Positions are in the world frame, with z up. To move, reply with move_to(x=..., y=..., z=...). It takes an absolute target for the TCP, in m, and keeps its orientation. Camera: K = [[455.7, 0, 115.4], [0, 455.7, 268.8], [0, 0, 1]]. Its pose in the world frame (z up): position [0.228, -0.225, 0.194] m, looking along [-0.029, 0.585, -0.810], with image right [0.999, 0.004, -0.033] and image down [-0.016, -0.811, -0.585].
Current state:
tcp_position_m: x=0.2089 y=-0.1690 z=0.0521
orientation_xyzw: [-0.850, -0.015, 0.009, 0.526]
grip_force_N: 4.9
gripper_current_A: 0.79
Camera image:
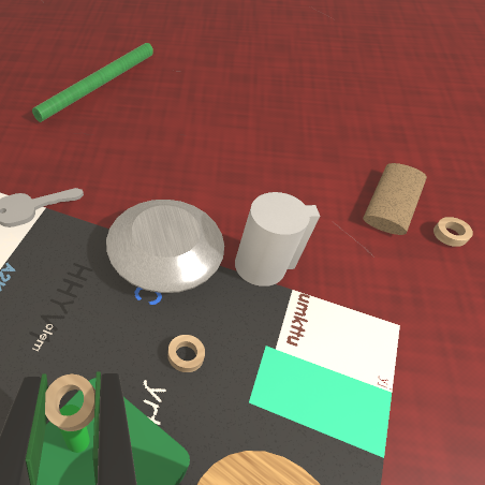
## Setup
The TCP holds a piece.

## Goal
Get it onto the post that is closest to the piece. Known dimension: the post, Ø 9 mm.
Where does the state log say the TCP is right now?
x=0.2089 y=-0.1690 z=0.0521
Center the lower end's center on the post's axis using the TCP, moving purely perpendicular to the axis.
move_to(x=0.2067, y=-0.1704, z=0.0521)
